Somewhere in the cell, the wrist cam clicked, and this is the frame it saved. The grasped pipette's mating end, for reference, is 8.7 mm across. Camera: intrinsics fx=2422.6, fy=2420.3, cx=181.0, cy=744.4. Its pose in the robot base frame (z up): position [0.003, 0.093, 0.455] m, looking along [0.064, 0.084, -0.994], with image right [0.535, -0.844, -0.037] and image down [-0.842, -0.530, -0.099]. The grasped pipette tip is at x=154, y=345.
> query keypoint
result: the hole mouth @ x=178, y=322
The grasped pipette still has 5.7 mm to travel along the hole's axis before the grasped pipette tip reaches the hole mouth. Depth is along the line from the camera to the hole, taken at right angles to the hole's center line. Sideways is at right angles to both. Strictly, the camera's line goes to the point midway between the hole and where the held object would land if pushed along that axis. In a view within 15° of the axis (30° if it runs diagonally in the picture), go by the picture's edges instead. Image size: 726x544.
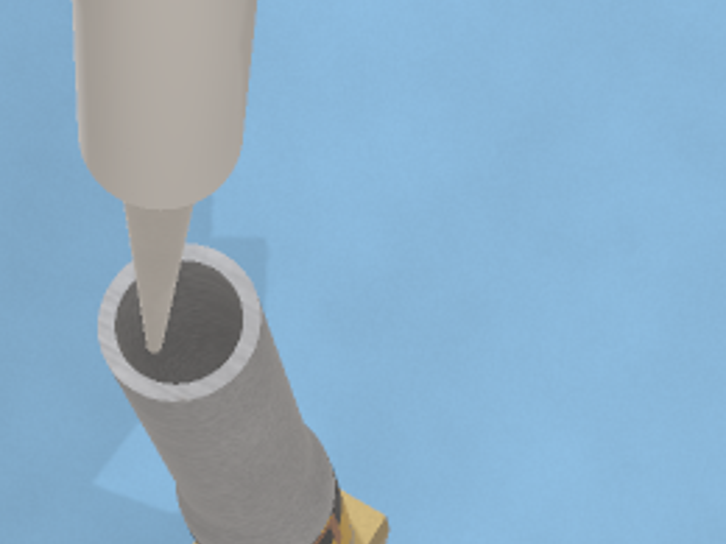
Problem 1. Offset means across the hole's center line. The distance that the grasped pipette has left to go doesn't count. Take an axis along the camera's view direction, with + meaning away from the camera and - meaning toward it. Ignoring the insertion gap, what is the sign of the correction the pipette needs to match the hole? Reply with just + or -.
+
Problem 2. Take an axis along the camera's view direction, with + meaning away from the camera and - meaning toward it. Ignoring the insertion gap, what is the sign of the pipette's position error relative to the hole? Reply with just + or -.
-
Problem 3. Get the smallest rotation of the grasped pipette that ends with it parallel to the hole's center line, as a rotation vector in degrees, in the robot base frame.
[-8, -6, 1]
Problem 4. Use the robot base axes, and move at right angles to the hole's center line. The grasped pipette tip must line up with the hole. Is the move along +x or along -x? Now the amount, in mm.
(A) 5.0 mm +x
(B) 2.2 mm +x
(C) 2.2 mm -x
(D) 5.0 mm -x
A
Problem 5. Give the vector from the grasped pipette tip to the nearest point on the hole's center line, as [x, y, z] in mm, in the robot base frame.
[5.0, 1.0, -0.1]
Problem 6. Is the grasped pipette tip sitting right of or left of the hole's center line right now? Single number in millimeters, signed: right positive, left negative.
-3.7
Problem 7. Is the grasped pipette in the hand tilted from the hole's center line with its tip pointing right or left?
left
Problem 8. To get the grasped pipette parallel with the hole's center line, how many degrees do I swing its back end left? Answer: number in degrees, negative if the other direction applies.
10
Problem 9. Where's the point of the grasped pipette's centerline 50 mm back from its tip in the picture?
x=159, y=157
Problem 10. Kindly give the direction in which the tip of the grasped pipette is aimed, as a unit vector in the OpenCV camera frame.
[-0.02, 0.19, 0.98]
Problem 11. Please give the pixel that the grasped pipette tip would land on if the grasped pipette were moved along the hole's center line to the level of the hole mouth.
x=162, y=362
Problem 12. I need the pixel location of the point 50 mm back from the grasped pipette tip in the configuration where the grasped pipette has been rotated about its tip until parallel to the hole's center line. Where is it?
x=64, y=167
